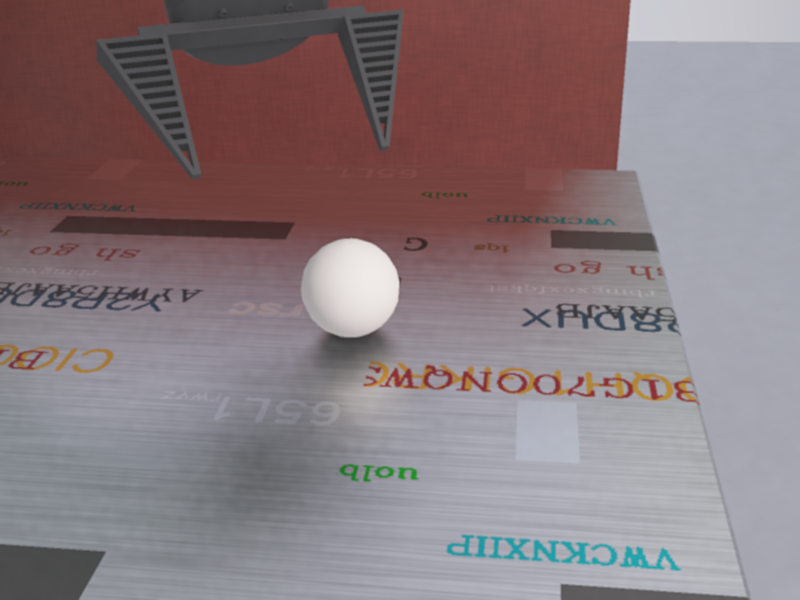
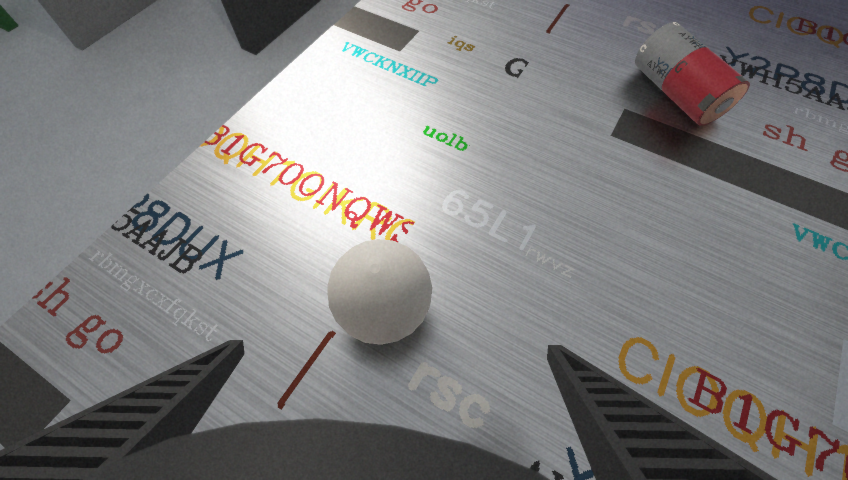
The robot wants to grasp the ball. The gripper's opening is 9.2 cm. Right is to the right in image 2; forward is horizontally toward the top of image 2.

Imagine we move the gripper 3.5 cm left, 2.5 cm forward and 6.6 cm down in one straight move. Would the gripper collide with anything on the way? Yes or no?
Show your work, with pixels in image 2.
Path of the gripper's tip: (394, 349) to (330, 334)
Height above the table: 7.6 cm to 1.1 cm
Nothing is in the way.
Answer: No

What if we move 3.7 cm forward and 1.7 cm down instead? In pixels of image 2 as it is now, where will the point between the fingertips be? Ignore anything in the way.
(401, 265)

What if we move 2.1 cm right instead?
(462, 349)

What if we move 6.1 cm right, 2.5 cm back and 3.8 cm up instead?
(686, 421)

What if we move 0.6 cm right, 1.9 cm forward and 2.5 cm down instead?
(416, 317)

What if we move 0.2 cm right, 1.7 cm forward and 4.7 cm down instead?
(409, 339)

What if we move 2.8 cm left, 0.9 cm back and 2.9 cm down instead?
(319, 397)

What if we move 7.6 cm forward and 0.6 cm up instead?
(400, 143)

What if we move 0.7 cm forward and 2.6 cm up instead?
(389, 293)
